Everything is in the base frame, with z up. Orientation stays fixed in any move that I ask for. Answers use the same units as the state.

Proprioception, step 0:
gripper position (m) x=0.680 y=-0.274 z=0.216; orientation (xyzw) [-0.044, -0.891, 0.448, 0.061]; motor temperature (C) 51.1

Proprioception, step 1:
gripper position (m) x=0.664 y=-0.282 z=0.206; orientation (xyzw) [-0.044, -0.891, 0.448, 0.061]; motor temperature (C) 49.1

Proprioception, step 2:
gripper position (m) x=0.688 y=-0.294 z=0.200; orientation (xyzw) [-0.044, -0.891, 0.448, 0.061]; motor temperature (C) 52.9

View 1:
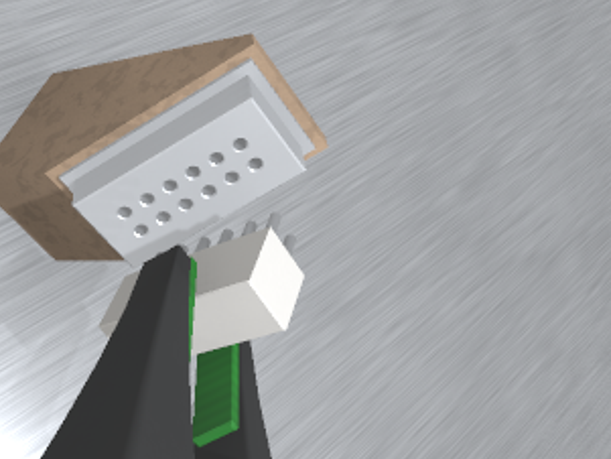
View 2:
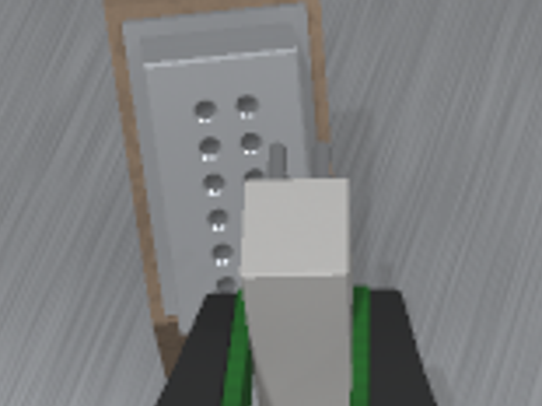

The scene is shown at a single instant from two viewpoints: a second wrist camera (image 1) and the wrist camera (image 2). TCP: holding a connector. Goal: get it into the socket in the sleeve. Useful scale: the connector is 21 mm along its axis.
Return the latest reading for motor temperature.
52.9 C

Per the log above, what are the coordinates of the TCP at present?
x=0.688 y=-0.294 z=0.200
